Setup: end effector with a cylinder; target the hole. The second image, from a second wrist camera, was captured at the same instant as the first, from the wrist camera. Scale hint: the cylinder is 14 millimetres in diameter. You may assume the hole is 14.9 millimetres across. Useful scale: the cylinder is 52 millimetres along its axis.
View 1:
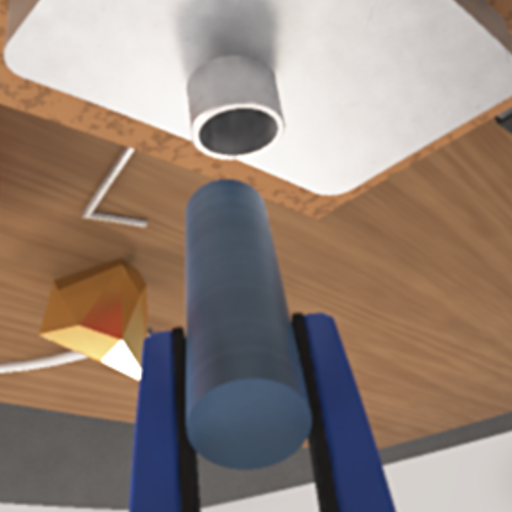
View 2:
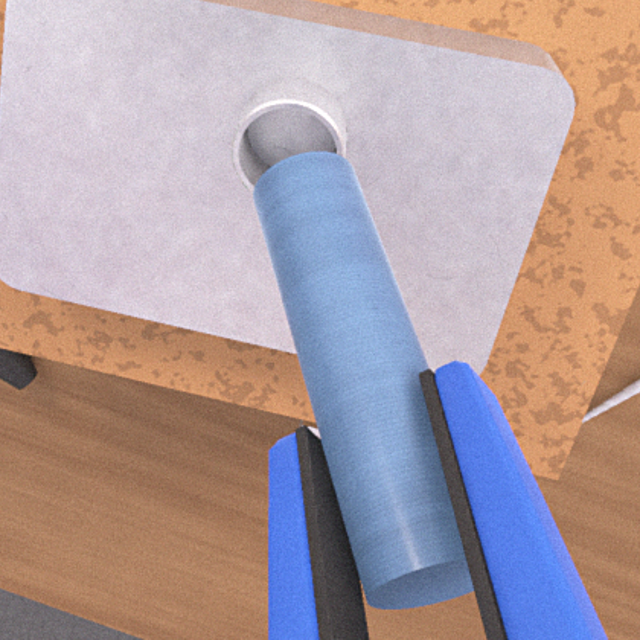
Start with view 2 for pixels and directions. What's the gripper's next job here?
Tilt the cylinder's back end 22° to the left and 25° nearer to the camera, pivoting on its tip. Move the cylinder 3.2 mm to the left and 2.8 mm further from the camera. Then guide it straight in.
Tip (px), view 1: (225, 215)
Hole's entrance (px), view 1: (238, 132)
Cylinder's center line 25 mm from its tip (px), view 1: (234, 294)
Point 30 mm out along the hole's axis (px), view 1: (260, 279)
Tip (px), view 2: (303, 187)
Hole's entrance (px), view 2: (287, 155)
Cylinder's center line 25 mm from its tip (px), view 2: (357, 348)
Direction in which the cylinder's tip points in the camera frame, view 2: [-0.17, -0.76, 0.63]
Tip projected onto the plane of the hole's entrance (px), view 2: (311, 141)
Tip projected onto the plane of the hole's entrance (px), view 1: (215, 135)

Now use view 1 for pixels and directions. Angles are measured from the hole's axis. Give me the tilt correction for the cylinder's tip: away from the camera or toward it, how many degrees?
Toward the camera, 33°

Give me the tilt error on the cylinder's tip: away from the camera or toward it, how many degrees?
Away from the camera, 33°
